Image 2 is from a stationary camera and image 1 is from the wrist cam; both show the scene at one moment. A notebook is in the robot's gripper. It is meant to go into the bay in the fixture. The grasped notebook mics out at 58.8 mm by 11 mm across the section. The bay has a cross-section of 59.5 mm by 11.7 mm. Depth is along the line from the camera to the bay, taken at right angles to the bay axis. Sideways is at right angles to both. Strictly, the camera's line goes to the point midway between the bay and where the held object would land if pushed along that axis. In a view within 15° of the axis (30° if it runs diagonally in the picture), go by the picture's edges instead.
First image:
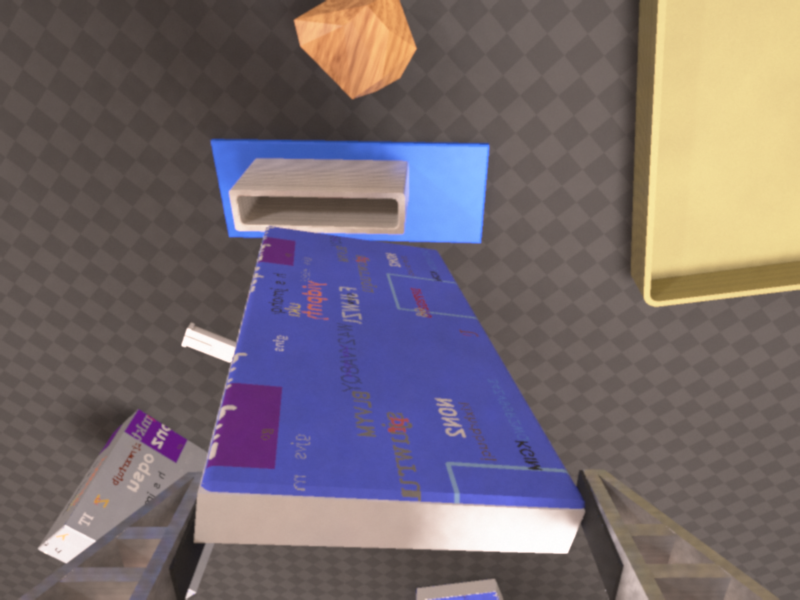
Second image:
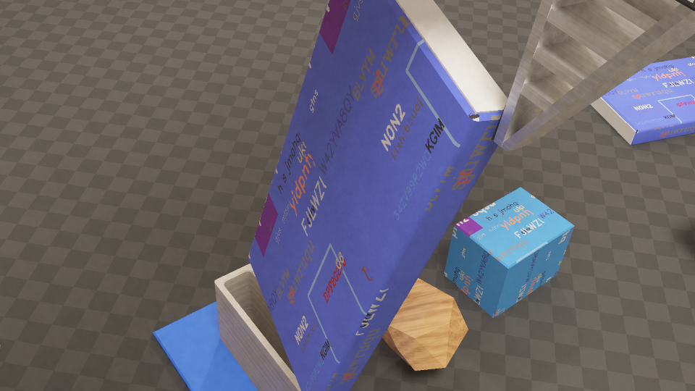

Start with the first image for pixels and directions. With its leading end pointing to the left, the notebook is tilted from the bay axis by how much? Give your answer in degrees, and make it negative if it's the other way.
8
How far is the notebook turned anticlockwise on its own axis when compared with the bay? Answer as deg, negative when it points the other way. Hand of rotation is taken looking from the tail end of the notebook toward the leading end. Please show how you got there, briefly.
Across its leading end, its midline runs from (266, 240) to (434, 263)
Matched to the bay, that would run from (266, 257) to (436, 247)
So it's rolled about 12° clockwise
Answer: -12
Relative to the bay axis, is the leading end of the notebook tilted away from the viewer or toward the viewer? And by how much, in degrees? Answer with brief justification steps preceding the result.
Leading end at (352, 252)
50 mm back along its center line: (364, 317)
If it were straight, that would be at (328, 342)
The difference has a component of 31.1 px toward the viewer
At about 3.04 px/mm, that's 31.1 / 3.04 = 10.2 mm
Its tail end leans asin(10.2 / 50) = 12° that way, so its leading end points away from the viewer
Answer: away, 12 deg
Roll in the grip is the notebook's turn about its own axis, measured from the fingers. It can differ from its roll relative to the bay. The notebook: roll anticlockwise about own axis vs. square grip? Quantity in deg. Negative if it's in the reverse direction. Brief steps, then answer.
Across its leading end, its midline runs from (266, 240) to (434, 263)
Square in the fingers, that would run from (266, 256) to (436, 248)
So it's rolled about 11° clockwise
Answer: -11
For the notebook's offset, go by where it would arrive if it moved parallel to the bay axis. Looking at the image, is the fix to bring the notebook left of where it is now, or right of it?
The fix is to bring it left.
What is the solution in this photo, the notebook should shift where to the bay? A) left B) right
A
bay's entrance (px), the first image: (317, 212)
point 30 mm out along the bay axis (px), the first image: (300, 251)
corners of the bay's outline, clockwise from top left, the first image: (235, 196), (398, 199), (398, 228), (241, 225)
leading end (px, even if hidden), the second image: (291, 327)
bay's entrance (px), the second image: (278, 328)
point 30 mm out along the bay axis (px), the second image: (278, 271)
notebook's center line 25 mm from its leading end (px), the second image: (311, 282)
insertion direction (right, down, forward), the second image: [-0.05, 0.74, 0.67]
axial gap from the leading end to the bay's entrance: 20.8 mm
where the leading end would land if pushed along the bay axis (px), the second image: (291, 366)
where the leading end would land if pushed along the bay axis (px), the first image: (360, 225)
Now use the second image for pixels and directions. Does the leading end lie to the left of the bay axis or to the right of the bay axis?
right
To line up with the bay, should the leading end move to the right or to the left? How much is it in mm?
left, 4.2 mm
